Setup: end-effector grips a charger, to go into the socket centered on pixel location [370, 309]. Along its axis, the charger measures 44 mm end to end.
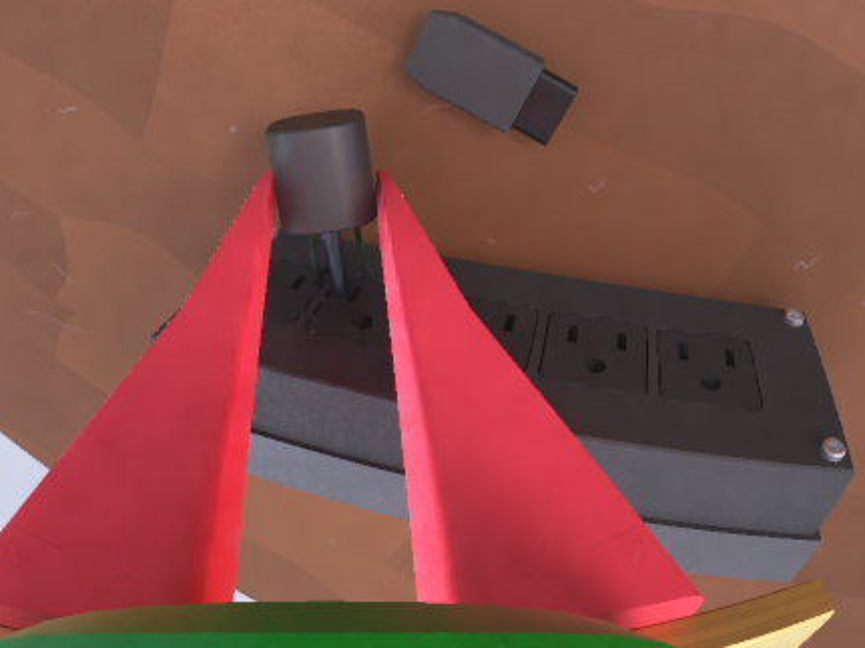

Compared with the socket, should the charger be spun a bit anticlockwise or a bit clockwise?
clockwise
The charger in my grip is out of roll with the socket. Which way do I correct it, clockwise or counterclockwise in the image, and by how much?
Clockwise, by 22°.
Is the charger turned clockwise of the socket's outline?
No.
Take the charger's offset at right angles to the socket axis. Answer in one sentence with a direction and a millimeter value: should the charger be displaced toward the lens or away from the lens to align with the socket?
It should be displaced 7.5 mm toward the lens.
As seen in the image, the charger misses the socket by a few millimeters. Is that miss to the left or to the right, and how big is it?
To the left, 7.6 mm
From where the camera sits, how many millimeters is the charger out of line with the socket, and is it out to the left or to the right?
7.6 mm, to the left
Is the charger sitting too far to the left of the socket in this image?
Yes
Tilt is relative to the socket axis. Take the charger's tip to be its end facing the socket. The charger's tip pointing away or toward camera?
toward
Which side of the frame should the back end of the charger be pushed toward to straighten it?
Right
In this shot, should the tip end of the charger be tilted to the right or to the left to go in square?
It should be tilted to the left.
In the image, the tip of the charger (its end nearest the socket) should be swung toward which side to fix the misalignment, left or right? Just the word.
left
